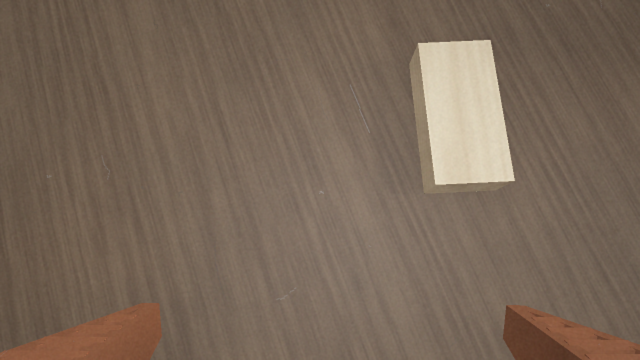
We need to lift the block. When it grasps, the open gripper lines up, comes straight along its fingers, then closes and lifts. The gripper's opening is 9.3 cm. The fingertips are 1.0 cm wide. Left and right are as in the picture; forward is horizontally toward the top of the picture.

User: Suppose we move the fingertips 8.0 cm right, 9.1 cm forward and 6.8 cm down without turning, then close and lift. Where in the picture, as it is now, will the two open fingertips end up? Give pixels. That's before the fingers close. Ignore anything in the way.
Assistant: [395, 110] and [583, 110]

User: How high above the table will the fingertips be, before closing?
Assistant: 0.6 cm

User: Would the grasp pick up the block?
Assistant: Yes
